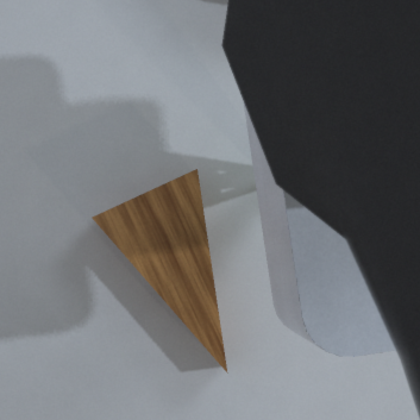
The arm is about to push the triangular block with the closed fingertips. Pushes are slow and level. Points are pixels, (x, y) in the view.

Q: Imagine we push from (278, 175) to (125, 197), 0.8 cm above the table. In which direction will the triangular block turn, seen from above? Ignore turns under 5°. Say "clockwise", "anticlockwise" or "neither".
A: anticlockwise
